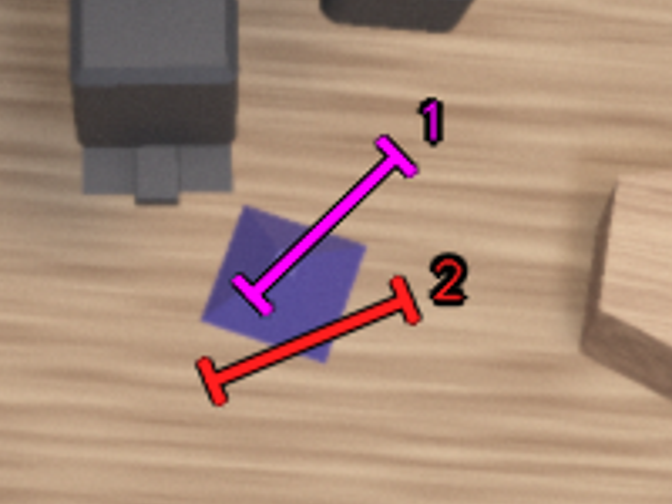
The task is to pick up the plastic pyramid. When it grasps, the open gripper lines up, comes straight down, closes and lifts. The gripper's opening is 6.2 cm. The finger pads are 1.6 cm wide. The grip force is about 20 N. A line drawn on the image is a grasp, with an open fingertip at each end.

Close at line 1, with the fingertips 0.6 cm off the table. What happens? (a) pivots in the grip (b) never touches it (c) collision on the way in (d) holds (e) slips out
c
